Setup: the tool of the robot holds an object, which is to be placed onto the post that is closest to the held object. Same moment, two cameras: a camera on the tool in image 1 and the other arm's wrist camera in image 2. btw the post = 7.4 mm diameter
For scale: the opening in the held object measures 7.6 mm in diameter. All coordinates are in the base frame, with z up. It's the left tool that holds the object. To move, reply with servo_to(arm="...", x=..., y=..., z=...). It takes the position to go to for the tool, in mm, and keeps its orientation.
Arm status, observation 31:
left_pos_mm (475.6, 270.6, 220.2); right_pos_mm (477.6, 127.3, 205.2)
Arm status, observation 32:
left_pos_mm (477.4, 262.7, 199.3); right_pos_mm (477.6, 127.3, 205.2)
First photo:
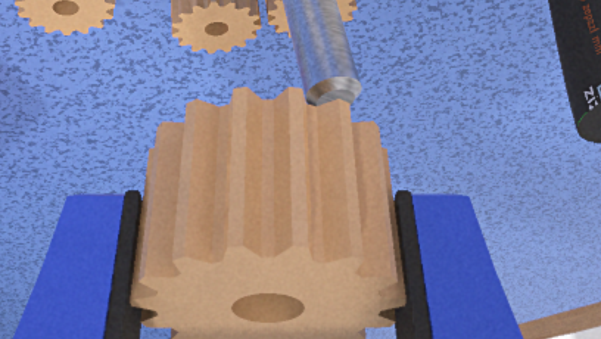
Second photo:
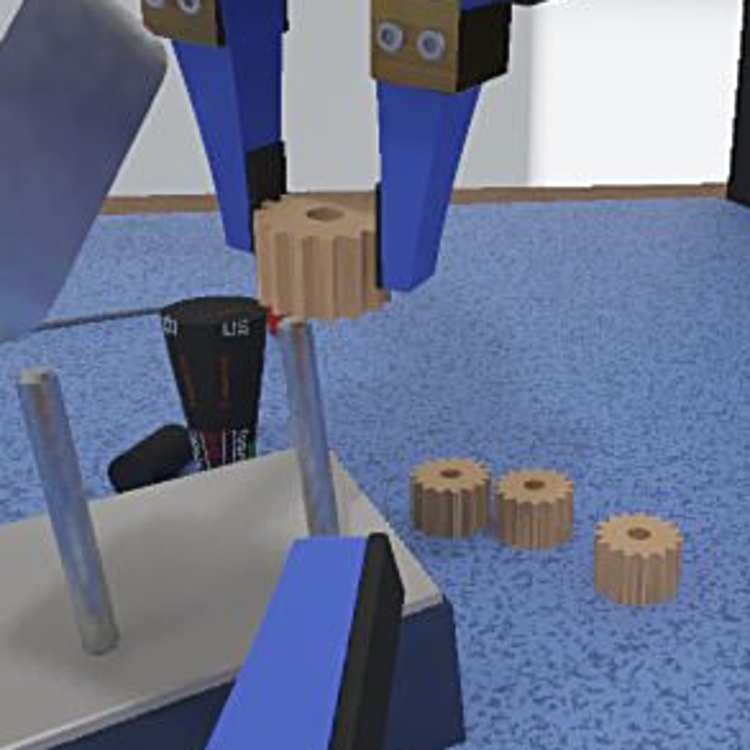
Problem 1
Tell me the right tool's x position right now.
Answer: 477.6
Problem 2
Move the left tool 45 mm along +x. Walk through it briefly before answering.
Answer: Now at (477.4, 262.7, 199.3)
Move by (45.0, 0.0, 0.0)
x: 477.4 + 45.0 = 522.4
y: 262.7 + 0.0 = 262.7
z: 199.3 + 0.0 = 199.3
Final answer: servo_to(arm="left", x=522.4, y=262.7, z=199.3)
